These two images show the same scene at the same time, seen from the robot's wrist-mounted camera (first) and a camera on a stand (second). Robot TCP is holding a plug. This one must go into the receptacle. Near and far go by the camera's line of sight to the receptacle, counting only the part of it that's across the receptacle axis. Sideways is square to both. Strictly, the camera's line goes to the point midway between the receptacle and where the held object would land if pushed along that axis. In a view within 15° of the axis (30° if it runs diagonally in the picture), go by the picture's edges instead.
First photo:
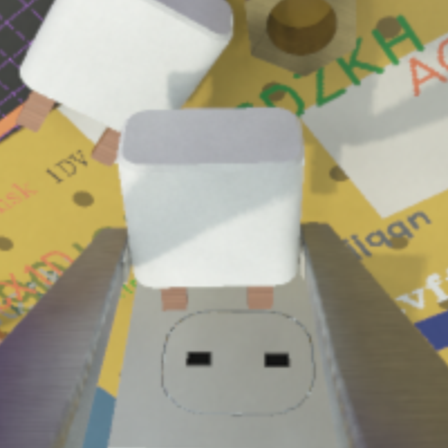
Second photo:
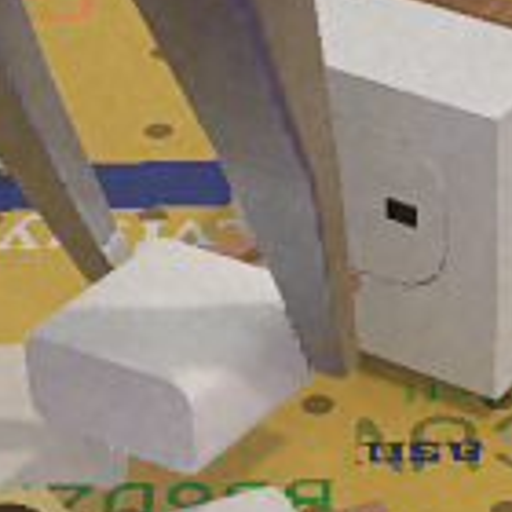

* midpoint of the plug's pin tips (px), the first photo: x=217, y=304
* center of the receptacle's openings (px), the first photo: x=237, y=359
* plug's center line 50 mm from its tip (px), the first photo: x=212, y=159
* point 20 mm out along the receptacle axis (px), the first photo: x=236, y=313
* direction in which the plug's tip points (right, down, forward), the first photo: [0.01, 0.78, 0.62]
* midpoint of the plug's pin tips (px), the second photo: x=298, y=258
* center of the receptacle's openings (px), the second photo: x=354, y=196
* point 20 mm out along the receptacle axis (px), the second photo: x=294, y=244
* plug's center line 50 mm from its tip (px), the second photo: x=133, y=385
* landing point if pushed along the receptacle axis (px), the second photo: x=374, y=197
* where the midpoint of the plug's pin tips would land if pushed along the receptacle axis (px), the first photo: x=220, y=363
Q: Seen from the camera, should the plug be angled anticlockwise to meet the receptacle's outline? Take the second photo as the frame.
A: No
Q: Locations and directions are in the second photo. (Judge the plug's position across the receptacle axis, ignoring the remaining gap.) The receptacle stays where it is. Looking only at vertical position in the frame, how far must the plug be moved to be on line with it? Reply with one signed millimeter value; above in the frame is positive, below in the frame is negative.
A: +3 mm
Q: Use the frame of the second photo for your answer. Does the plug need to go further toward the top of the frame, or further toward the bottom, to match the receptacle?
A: Further toward the top
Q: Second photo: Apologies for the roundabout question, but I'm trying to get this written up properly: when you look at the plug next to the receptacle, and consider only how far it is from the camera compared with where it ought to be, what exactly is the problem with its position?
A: It's too close to the camera
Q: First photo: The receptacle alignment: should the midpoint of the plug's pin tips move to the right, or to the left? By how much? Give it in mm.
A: right, 5 mm
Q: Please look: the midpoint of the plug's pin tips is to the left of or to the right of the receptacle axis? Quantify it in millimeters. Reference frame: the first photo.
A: left, 5 mm
